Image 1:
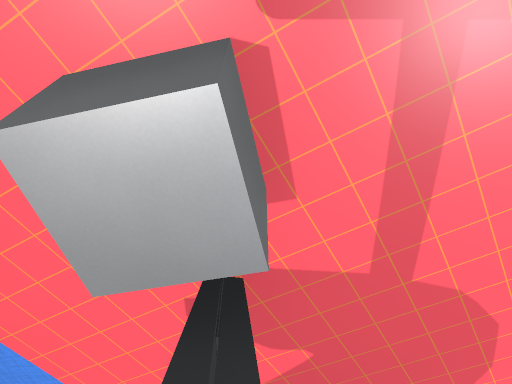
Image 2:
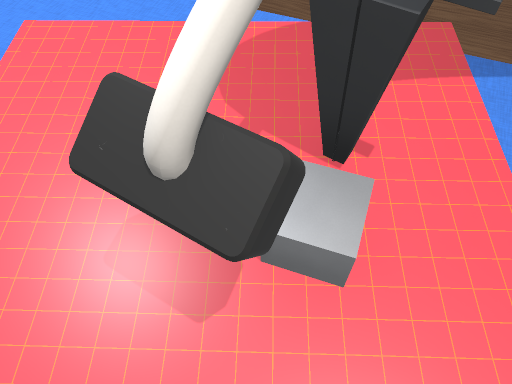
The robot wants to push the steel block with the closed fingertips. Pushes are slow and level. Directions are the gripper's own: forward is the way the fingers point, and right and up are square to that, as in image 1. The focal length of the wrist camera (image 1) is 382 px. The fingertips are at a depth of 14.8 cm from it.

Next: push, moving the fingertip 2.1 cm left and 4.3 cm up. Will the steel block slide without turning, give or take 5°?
No.

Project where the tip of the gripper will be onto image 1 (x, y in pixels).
(156, 193)

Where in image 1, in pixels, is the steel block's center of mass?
(160, 168)
